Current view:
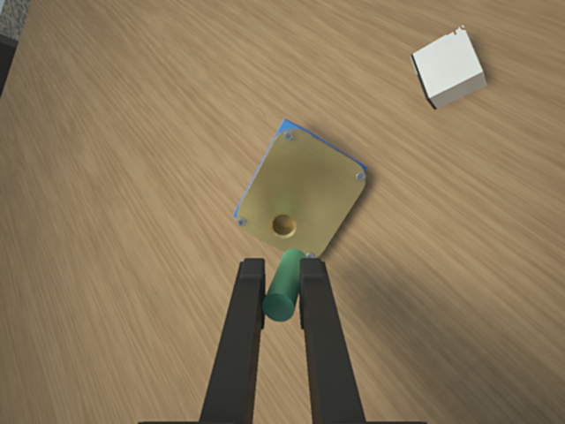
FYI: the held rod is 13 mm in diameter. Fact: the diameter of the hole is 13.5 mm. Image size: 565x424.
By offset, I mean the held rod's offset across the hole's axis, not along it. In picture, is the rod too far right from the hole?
Yes

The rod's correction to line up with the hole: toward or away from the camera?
Toward

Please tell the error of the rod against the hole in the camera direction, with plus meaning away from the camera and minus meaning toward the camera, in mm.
+5.3 mm

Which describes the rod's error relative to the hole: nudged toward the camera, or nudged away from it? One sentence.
It's nudged away from the camera.

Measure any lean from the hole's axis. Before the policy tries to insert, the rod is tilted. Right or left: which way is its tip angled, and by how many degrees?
Right, 11 degrees
